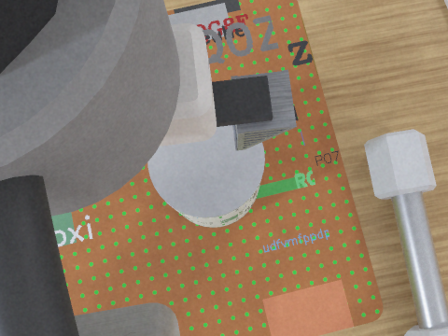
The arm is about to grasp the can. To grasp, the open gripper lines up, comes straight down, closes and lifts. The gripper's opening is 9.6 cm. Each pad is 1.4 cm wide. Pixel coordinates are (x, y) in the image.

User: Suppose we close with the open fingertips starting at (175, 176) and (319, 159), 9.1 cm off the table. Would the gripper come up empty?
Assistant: Yes
